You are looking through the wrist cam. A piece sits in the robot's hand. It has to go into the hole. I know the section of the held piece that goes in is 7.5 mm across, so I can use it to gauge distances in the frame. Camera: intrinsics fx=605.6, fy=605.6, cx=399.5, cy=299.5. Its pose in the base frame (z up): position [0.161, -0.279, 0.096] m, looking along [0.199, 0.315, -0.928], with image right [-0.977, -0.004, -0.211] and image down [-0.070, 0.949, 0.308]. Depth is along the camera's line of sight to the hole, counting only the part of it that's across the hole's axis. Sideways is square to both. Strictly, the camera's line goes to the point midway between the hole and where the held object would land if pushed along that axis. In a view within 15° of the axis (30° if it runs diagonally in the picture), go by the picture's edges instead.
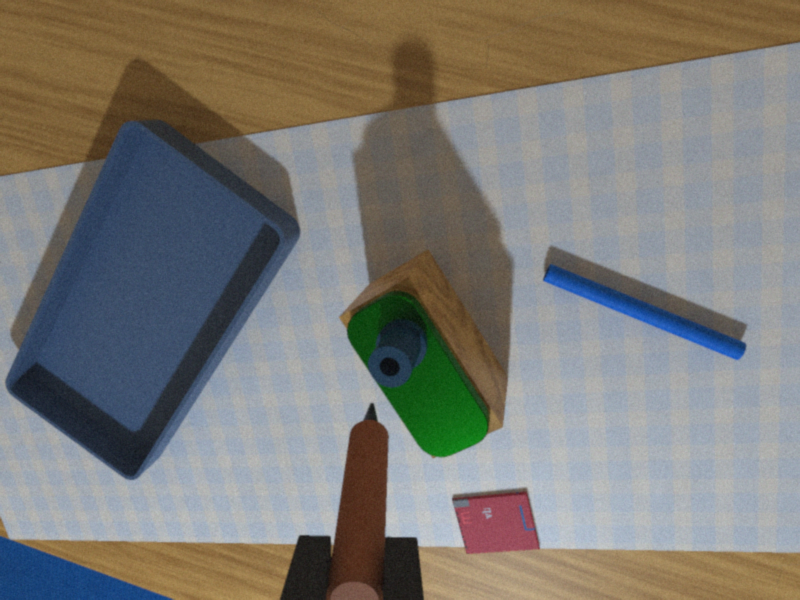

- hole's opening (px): (389, 367)
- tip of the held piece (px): (372, 404)
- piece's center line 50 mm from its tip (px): (363, 497)
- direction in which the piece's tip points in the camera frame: [0.00, -0.34, 0.94]
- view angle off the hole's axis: 27.8°
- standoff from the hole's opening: 2.61 cm
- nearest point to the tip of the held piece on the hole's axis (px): (372, 398)
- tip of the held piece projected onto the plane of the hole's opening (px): (389, 372)
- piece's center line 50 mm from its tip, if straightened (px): (324, 491)
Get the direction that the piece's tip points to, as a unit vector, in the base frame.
[0.21, -0.02, -0.98]
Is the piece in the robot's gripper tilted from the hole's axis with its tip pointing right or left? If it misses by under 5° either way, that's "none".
left
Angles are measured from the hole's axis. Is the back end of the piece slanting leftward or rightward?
It slants rightward.
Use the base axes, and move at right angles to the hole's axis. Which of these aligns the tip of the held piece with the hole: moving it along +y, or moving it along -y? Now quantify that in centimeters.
-y, 0.25 cm
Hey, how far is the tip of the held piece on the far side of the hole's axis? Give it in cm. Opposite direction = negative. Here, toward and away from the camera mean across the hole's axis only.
0.23
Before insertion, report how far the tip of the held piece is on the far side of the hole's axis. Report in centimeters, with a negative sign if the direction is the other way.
0.23
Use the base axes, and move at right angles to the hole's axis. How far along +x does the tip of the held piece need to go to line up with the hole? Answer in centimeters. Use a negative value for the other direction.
-0.02
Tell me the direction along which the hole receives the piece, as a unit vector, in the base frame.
[0.00, 0.00, -1.00]
